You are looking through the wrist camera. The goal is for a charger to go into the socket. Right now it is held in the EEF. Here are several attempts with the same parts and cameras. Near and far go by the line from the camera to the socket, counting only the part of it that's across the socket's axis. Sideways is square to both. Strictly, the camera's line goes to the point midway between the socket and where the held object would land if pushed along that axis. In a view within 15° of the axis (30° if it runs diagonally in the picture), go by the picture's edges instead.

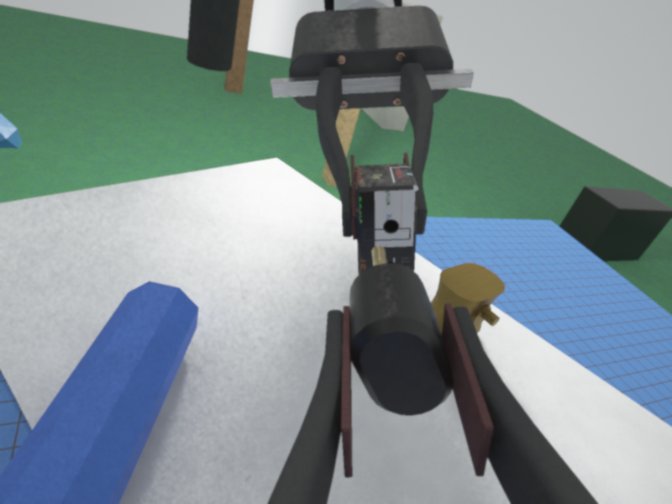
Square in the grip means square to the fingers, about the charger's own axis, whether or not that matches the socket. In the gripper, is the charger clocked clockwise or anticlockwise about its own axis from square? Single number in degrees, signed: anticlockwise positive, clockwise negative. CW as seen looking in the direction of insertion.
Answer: 20
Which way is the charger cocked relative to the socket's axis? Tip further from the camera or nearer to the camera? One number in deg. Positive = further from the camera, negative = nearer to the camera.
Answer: 0
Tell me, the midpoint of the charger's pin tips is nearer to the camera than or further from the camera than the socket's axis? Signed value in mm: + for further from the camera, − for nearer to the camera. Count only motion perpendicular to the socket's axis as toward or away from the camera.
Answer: -5.3

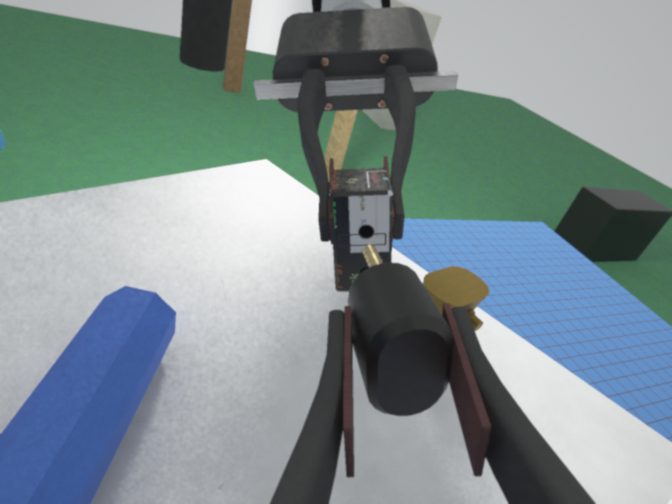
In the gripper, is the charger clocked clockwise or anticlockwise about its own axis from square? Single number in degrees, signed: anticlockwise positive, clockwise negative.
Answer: 0
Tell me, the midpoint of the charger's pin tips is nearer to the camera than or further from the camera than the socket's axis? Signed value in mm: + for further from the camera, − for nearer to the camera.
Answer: -5.4

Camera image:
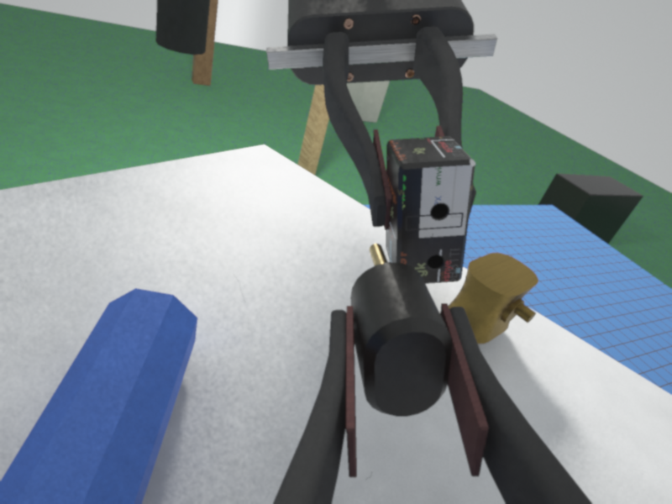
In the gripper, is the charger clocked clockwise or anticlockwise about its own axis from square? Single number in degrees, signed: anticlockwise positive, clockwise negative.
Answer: 0
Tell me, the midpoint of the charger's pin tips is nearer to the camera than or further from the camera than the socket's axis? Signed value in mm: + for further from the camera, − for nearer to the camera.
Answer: 4.7
